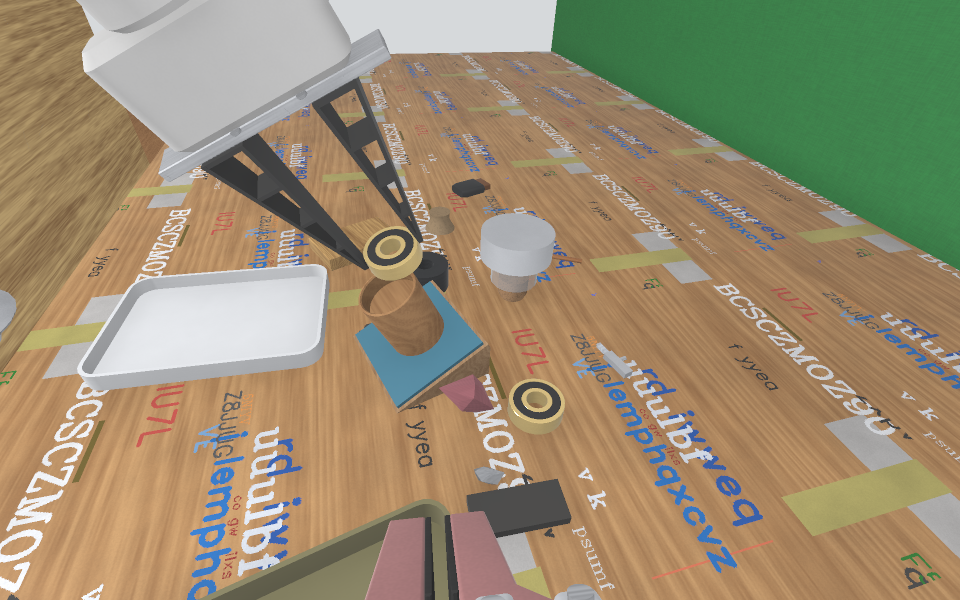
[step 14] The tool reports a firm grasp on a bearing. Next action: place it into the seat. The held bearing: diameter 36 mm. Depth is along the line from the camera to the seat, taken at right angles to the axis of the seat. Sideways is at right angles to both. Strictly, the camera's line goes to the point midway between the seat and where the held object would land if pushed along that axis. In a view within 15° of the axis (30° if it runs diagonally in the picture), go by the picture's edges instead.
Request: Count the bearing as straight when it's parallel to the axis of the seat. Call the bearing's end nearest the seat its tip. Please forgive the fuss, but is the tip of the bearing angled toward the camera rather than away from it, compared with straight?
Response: No
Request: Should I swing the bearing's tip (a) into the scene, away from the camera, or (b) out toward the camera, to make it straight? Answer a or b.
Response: b
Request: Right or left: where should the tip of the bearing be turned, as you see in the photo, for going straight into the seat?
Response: right
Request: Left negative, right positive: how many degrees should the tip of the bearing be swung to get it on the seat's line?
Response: 5°
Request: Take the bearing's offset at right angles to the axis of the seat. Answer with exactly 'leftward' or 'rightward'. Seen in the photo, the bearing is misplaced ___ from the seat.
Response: rightward
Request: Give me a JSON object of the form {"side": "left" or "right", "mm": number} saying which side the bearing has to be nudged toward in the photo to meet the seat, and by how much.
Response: {"side": "left", "mm": 16.5}
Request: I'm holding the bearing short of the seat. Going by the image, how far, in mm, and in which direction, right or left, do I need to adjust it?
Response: 16.5 mm, left
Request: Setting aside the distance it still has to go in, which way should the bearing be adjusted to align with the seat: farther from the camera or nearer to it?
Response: Nearer
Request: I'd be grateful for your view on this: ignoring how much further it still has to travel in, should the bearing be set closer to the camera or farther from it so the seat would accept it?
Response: closer
